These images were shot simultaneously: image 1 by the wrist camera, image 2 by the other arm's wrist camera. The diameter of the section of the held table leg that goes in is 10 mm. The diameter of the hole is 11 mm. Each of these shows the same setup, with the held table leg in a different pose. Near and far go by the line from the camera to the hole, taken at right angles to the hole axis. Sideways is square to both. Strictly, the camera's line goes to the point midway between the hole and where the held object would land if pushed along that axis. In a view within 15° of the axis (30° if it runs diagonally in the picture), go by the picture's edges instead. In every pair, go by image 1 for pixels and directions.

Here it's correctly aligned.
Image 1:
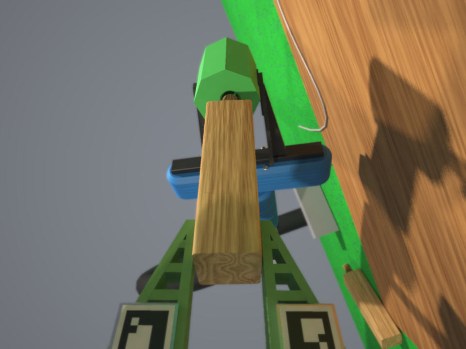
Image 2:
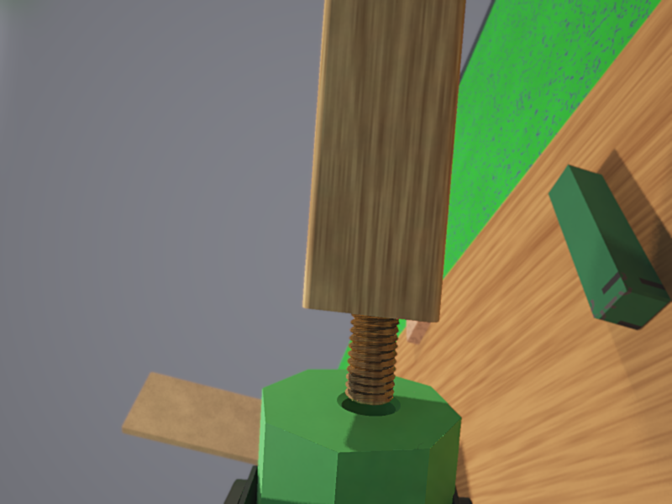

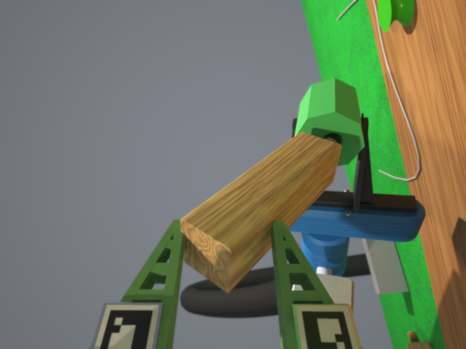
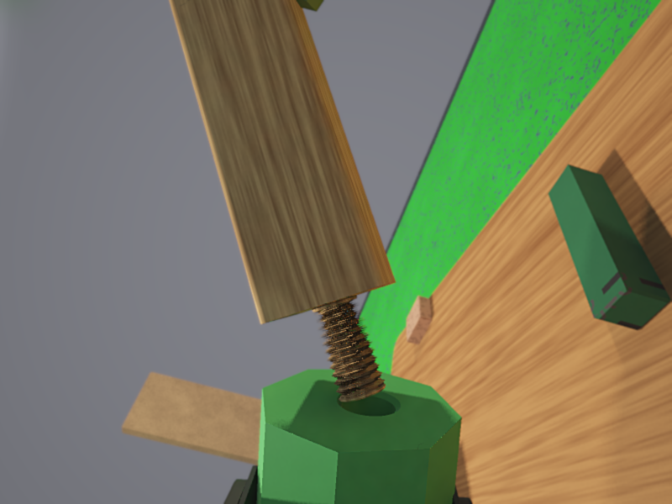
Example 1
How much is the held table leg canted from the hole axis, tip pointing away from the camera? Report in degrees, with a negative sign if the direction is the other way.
12.2

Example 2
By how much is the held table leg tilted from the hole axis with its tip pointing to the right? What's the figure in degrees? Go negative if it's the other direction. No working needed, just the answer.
21.8
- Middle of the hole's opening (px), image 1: (332, 141)
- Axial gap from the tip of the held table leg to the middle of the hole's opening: 2 mm

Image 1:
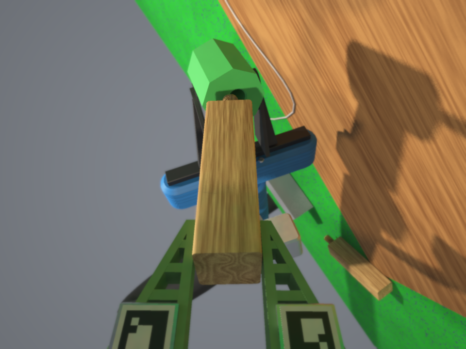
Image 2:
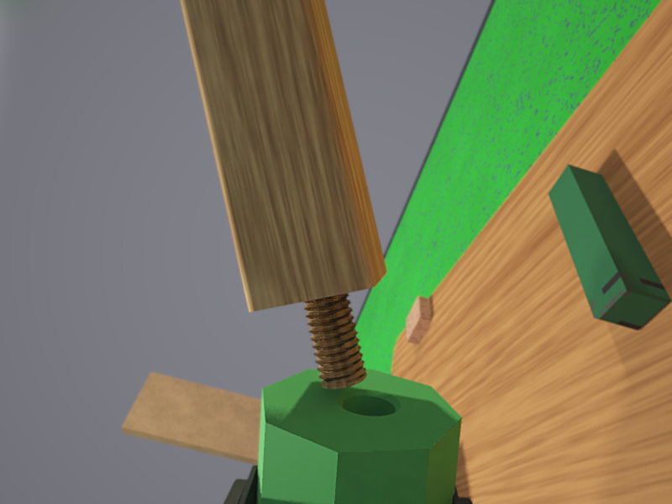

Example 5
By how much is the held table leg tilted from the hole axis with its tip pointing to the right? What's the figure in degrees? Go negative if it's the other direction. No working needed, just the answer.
15.3
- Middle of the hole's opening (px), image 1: (237, 98)
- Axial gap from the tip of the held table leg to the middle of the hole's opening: 3 mm

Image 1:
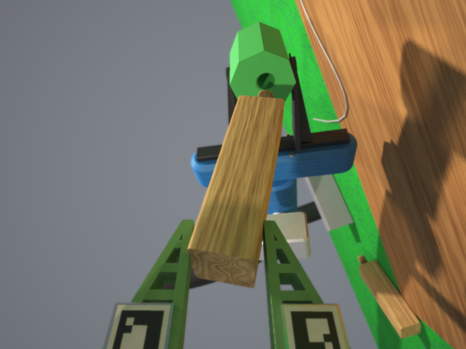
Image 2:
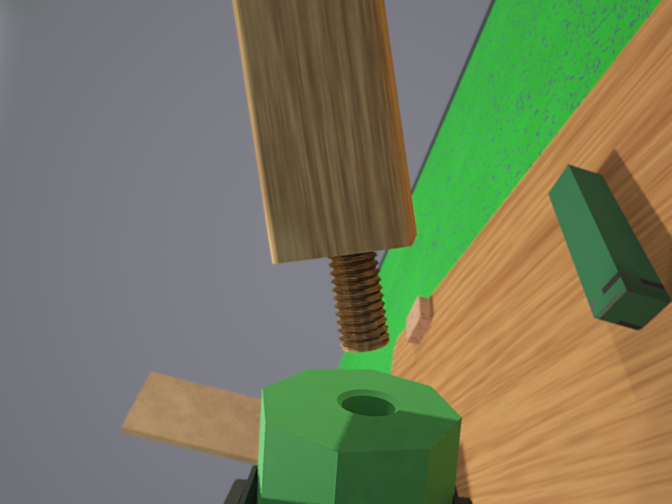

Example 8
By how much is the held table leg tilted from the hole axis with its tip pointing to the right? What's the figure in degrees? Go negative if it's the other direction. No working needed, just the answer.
12.4
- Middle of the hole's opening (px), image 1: (266, 82)
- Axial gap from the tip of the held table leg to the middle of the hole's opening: 12 mm

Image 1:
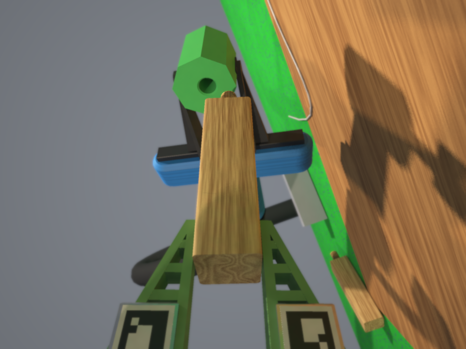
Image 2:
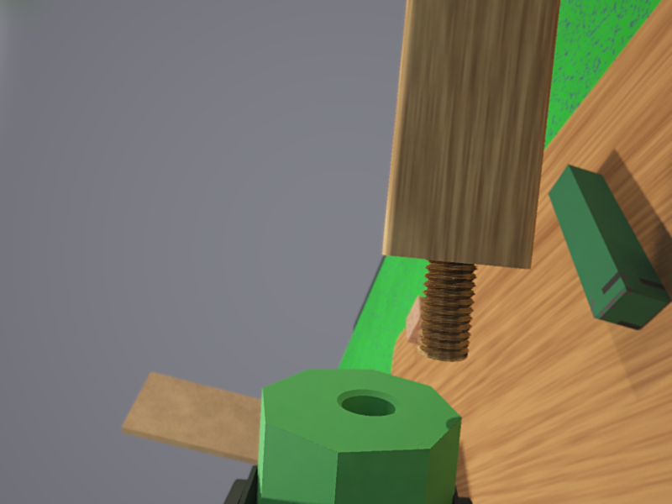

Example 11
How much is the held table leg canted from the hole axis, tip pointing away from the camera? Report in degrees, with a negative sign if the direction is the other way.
0.0

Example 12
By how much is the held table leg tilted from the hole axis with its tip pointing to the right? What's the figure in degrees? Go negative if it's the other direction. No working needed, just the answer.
-0.5
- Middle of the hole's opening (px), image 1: (207, 86)
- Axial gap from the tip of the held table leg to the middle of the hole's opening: 12 mm
